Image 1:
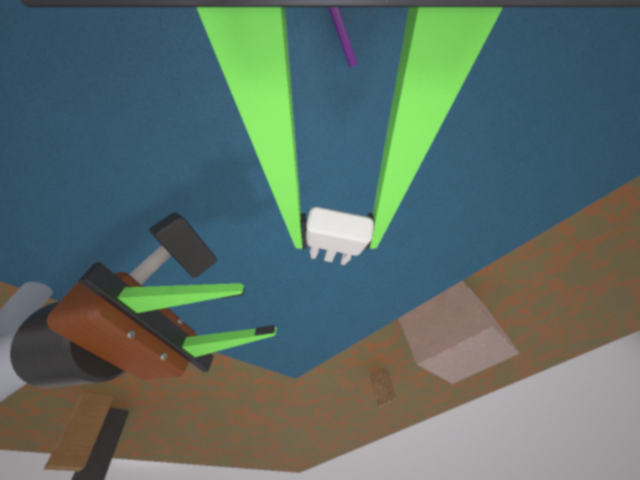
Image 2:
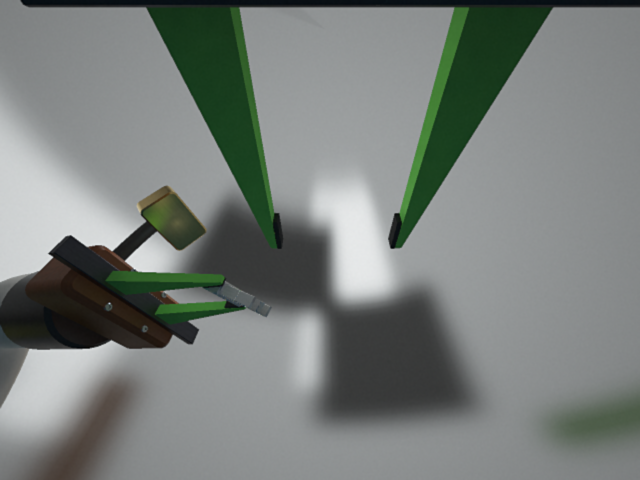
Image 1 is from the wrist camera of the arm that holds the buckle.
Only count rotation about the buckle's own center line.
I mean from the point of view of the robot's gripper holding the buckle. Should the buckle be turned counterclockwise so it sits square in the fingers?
yes
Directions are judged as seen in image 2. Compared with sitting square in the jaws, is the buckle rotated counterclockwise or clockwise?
counterclockwise
